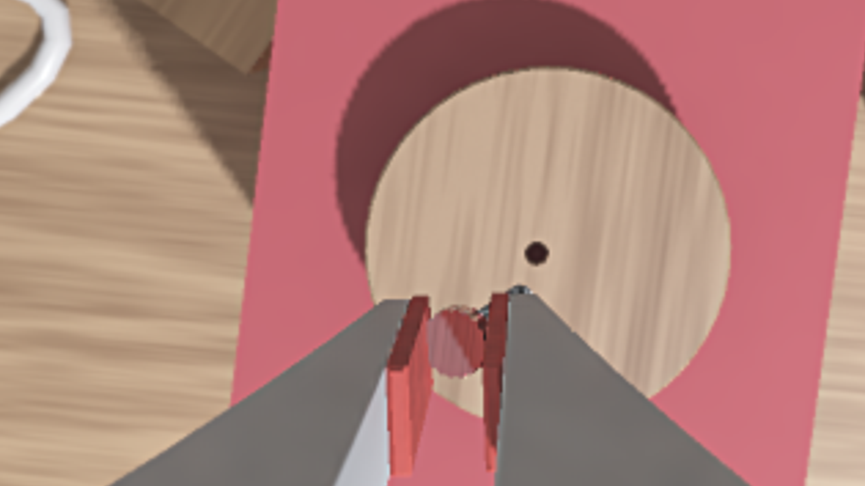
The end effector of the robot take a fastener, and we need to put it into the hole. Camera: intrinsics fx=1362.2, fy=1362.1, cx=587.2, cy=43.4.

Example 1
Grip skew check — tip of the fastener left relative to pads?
No
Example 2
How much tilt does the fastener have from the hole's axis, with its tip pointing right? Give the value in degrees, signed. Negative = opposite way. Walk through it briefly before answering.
Tip at (521,296)
20 mm back along its center line: (456,342)
If it were straight, that would be at (519,341)
The difference has a component of 63.6 px left
At about 9.77 px/mm, that's 63.6 / 9.77 = 6.5 mm
Its tail end leans asin(6.5 / 20) = 19° that way, so its tip points right
=> 19
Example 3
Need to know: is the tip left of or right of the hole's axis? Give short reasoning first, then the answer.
Tip at (521,296), hole at (536,253)
Gap along the axis ≈ 38.6 mm
Pushed straight in, it lands at (523,233)
Its miss has a component of 12.8 px left
Scale that way ≈ 6.89 px/mm
Offset = 12.8 / 6.89 = 1.9 mm
=> Left
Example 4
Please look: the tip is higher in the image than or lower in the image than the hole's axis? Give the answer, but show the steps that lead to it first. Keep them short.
Tip at (521,296), hole at (536,253)
Gap along the axis ≈ 38.6 mm
Pushed straight in, it lands at (523,233)
Its miss has a component of 19.9 px up in the image
Scale that way ≈ 6.82 px/mm
Offset = 19.9 / 6.82 = 2.9 mm
=> Higher
